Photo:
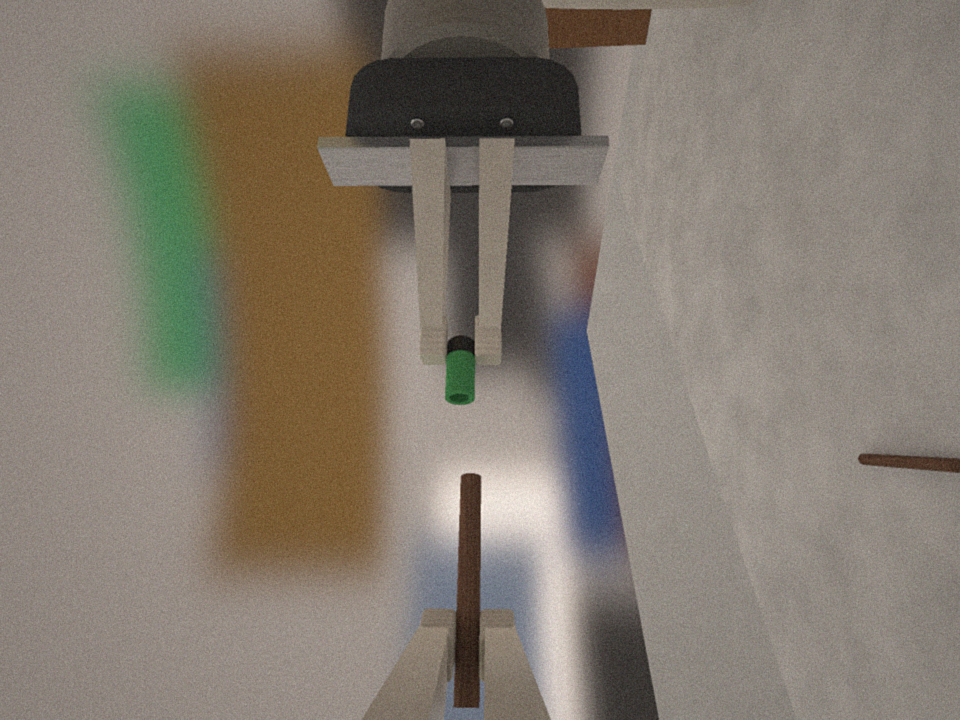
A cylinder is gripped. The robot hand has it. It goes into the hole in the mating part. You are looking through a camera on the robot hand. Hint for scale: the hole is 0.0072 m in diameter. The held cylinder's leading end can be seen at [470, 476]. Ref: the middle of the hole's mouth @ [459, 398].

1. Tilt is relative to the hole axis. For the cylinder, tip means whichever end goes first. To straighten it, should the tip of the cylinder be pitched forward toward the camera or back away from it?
The tip should be pitched forward toward the camera.
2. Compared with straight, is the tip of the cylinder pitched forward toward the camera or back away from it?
The tip is pitched back away from the camera.
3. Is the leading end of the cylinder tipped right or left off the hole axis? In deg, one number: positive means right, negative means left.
0
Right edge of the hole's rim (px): [470, 398]
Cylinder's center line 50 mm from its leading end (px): [467, 654]
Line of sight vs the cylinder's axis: 68°
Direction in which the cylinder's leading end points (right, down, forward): [0.01, -0.82, 0.57]
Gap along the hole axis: 28.4 mm
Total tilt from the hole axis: 3°
